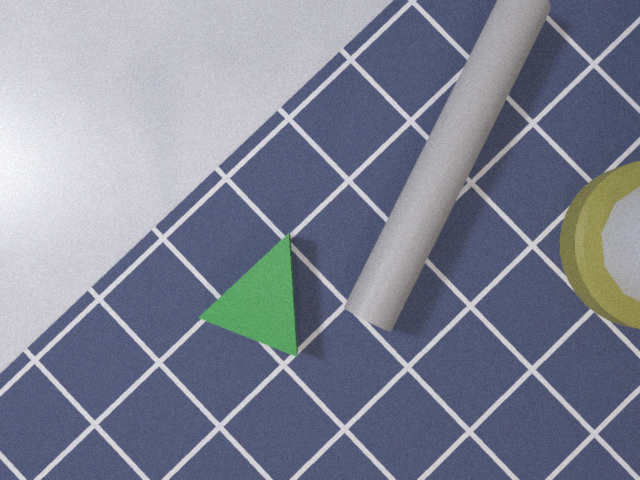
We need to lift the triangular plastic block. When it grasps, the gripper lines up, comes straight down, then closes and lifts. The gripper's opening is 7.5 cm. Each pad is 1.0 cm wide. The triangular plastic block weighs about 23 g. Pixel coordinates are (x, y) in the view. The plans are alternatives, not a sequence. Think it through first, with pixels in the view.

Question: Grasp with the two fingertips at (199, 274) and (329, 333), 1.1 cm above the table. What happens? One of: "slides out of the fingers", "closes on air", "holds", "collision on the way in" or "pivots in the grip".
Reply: Way in: clear.
The fingers overlap it by 0.5 cm from their tips.
Width at the pads: 4.1 cm
Once gripped, the pads press on it about 25° from head-on.
Weight: about 23 g
Center of mass: (263, 301), 0.1 cm horizontally from the middle of where it's gripped
The pads can hold that.
Answer: holds

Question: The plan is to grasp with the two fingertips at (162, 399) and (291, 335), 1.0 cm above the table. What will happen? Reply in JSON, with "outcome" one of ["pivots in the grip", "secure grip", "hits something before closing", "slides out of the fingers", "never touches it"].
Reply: Way in: a finger hits the triangular plastic block at (295, 338).
Answer: {"outcome": "hits something before closing"}

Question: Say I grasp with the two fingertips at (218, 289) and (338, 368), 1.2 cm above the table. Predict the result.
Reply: Way in: clear.
The fingers overlap it by 0.5 cm from their tips.
Width at the pads: 4.9 cm
Once gripped, the pads press on it head-on.
Weight: about 23 g
Center of mass: (263, 301), 0.8 cm horizontally from the middle of where it's gripped
The pads can hold that.
Answer: It's held firmly, and lifts cleanly.
